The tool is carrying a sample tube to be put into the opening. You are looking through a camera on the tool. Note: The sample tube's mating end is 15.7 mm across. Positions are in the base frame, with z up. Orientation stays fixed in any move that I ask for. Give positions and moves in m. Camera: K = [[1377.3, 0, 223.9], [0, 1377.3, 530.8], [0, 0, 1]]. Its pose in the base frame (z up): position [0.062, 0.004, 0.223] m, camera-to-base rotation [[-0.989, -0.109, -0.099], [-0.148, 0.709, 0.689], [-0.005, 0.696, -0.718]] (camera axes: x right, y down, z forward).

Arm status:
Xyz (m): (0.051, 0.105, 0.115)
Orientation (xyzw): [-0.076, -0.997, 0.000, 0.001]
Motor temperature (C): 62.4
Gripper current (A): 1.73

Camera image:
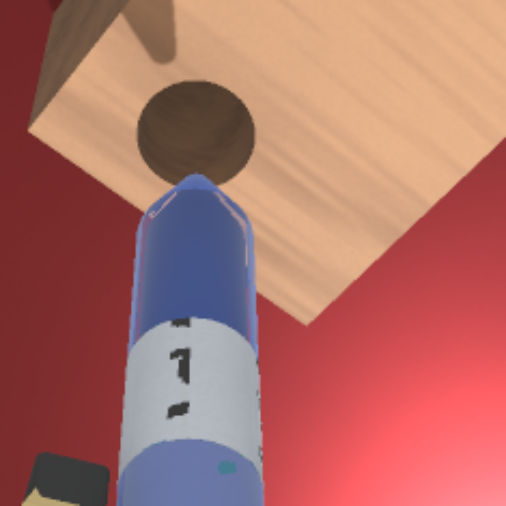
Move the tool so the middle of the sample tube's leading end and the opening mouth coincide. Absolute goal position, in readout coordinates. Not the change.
(0.052, 0.102, 0.106)
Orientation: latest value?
[-0.076, -0.997, 0.000, 0.001]
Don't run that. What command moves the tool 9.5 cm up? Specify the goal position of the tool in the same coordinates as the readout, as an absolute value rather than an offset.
(0.051, 0.105, 0.210)
